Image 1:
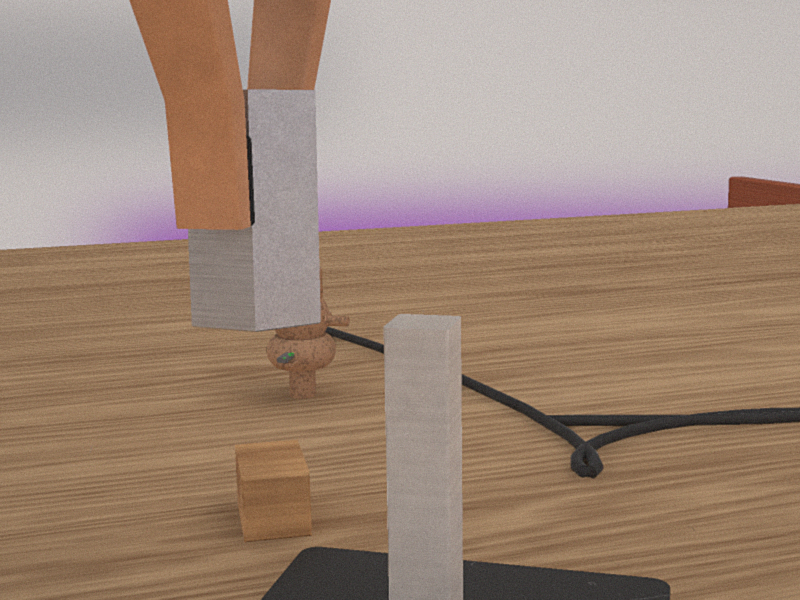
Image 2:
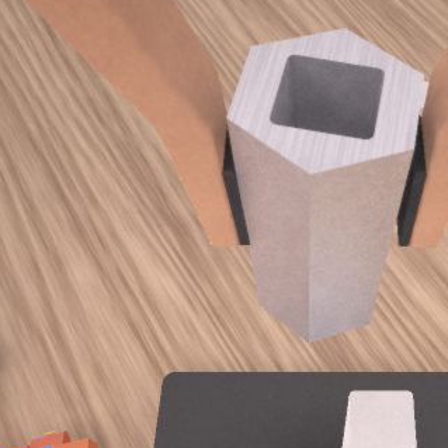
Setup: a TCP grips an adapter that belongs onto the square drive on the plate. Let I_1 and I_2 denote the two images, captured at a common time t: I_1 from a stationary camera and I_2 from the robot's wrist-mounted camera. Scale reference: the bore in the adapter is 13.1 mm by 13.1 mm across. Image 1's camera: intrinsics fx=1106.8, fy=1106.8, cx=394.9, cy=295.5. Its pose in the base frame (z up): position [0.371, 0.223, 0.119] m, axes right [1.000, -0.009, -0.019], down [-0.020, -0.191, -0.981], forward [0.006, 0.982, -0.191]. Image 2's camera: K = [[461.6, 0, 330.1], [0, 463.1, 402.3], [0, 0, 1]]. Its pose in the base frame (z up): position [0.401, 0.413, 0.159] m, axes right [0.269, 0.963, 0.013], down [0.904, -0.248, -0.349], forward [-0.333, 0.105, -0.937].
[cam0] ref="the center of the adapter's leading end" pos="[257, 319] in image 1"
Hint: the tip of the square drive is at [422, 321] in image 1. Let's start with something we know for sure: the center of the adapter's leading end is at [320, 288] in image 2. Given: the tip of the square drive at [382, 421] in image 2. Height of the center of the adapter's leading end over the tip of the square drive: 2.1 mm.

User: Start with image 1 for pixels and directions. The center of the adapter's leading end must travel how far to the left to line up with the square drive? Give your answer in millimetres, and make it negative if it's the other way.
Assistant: -31

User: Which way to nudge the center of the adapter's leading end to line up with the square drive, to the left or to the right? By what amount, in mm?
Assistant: Right, 31 mm

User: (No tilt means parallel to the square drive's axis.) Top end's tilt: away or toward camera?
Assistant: away

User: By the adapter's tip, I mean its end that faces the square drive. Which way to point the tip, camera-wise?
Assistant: Away from the camera.

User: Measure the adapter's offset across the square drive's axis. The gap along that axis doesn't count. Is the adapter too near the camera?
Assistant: Yes

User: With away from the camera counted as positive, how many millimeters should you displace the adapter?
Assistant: 3 mm

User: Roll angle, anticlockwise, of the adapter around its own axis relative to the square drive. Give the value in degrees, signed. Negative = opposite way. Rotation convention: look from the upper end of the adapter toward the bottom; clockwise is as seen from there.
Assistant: -9.7

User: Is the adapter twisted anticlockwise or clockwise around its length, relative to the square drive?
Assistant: Clockwise
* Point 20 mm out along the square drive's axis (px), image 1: [421, 218]
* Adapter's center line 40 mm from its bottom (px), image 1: [250, 103]
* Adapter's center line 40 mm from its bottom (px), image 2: [328, 111]
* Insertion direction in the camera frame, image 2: [-0.01, 0.35, 0.94]
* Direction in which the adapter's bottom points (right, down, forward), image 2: [-0.05, 0.35, 0.94]
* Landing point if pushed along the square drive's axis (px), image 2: [320, 293]
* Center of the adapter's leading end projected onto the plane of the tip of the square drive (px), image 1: [258, 329]
